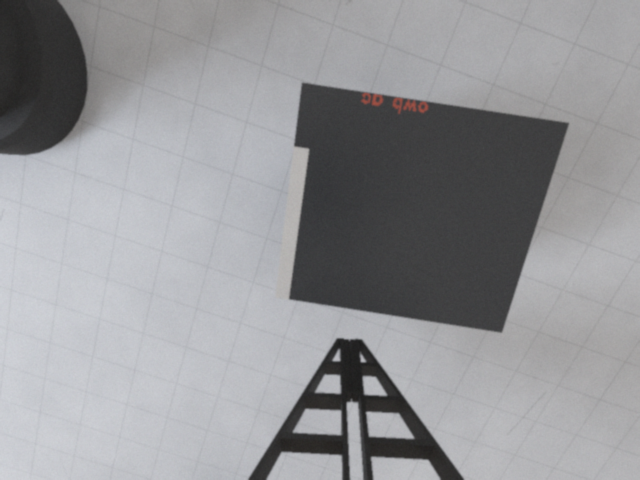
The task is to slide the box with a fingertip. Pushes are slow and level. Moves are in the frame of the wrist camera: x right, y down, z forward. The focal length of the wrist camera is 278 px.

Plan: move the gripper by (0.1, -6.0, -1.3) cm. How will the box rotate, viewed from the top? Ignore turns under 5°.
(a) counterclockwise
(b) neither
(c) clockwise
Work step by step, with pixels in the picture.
The push goes from (349, 342) to (353, 204).
In the picture, it goes mostly up.
The center of mass is at (381, 204).
The push's line passes left of the center of mass.
Pushing up, left of the center of mass, turns it clockwise.
Answer: c
